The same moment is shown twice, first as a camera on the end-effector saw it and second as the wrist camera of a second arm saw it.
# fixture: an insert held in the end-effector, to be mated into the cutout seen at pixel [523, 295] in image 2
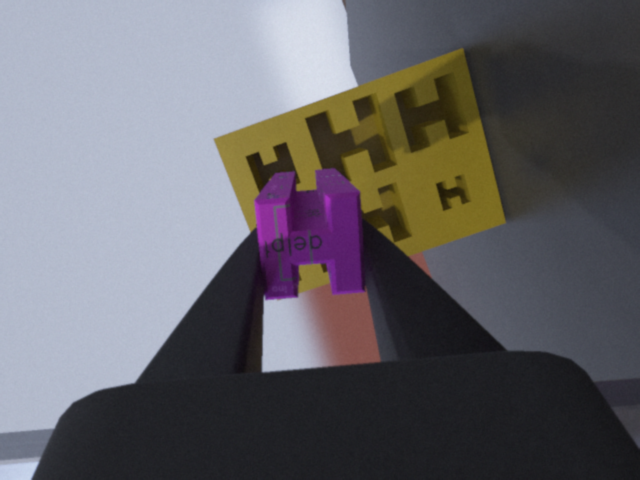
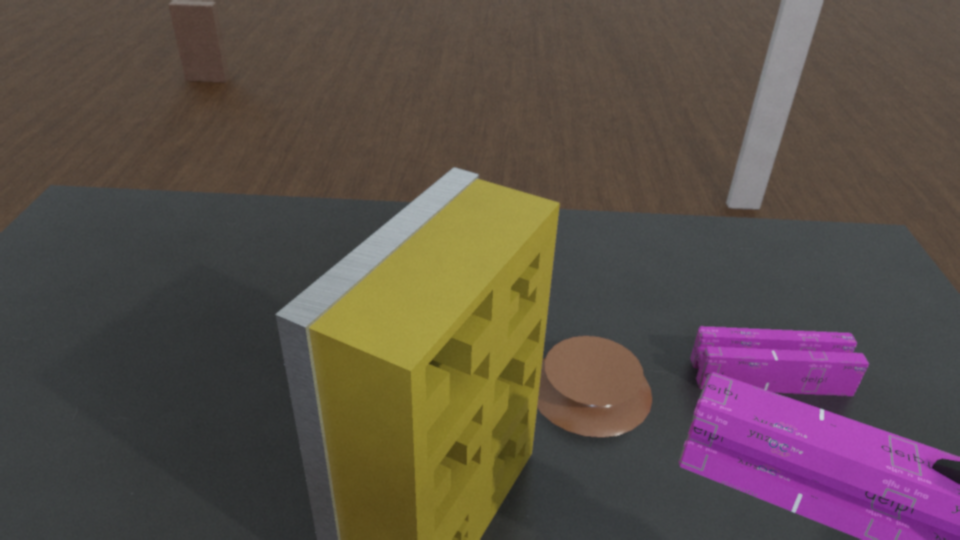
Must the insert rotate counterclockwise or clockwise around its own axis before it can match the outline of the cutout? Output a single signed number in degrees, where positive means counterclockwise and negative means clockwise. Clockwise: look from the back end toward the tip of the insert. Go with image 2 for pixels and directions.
15
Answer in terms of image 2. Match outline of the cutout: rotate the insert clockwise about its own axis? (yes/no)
no
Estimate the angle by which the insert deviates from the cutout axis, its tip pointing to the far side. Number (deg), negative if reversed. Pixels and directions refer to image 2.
-1
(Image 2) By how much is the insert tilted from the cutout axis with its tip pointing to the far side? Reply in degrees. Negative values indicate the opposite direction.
-1
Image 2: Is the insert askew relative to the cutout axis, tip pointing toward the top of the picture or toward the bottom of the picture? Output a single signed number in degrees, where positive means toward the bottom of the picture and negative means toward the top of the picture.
1
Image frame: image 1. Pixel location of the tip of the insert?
(307, 199)
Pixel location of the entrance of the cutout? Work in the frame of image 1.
(273, 169)
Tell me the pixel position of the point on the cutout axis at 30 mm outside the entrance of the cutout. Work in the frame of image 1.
(270, 174)
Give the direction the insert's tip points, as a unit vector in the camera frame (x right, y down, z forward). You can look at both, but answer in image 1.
[-0.03, -0.22, 0.97]
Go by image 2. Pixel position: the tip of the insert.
(693, 417)
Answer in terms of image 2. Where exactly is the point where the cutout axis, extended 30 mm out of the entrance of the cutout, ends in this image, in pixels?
(589, 318)
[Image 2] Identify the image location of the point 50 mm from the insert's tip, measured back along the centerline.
(830, 468)
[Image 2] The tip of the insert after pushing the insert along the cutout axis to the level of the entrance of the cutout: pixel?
(506, 345)
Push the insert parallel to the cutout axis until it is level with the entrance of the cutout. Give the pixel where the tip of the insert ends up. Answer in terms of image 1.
(305, 181)
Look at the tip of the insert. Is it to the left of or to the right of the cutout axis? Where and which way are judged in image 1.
right
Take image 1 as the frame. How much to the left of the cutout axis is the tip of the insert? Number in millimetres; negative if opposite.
-21.3
